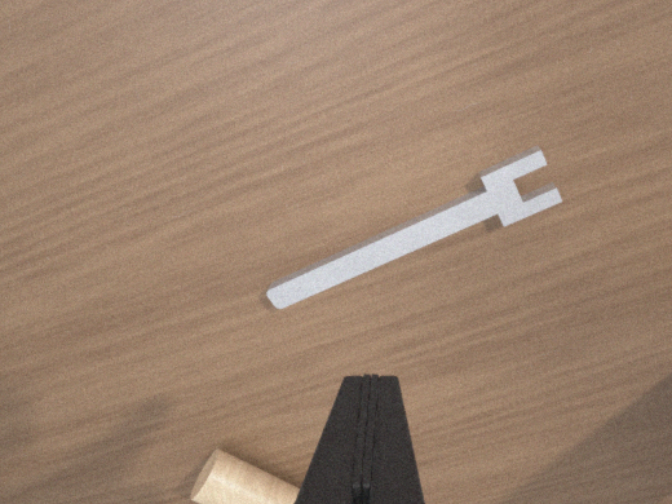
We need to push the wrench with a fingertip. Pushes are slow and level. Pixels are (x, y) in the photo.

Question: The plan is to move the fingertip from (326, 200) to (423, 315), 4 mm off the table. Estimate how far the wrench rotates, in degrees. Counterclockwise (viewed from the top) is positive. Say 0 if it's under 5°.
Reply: 43
